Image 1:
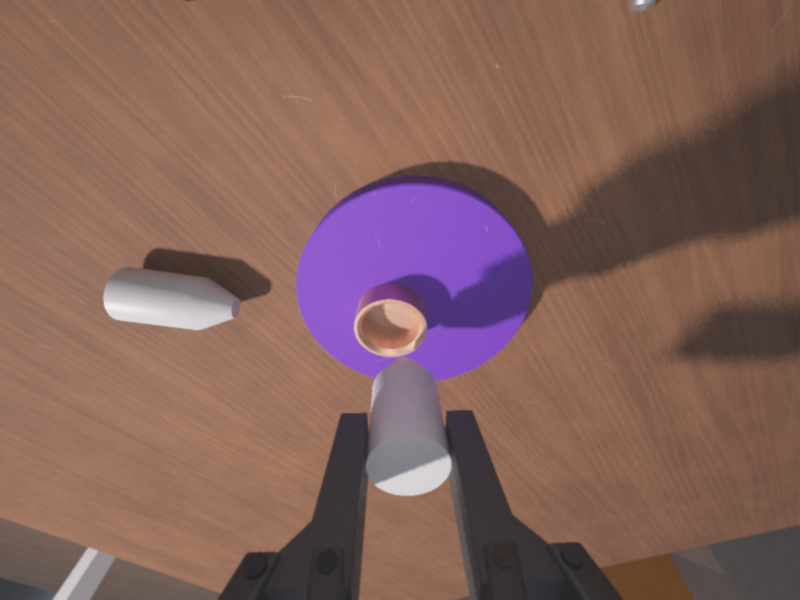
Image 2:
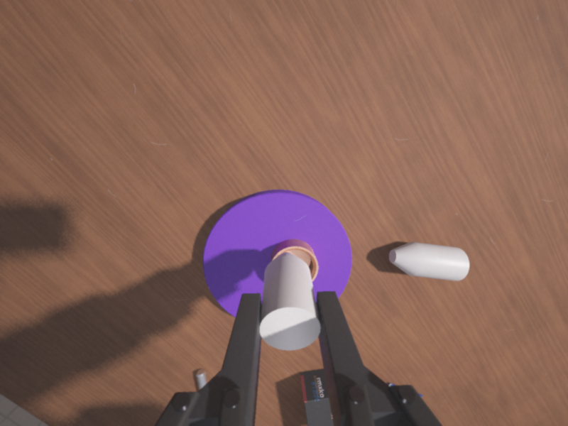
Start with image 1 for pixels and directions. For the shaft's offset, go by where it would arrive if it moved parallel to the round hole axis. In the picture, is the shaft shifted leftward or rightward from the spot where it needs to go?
It's shifted rightward.
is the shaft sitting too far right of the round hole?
yes
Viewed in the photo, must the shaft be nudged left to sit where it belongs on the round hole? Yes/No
Yes
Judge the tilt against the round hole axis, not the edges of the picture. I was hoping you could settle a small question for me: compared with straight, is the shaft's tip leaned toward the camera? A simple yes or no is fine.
No
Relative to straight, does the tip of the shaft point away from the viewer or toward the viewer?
away
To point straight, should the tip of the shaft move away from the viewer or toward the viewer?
toward
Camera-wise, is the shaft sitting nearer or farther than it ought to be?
farther
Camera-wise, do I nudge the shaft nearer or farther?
nearer
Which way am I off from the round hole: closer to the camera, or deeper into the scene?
Deeper into the scene.
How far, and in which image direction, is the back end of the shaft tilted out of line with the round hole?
2° to the right
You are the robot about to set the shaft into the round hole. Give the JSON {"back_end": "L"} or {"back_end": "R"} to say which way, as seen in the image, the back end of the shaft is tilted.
{"back_end": "R"}
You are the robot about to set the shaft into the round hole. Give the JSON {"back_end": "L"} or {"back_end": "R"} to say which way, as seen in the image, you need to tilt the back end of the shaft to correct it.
{"back_end": "L"}
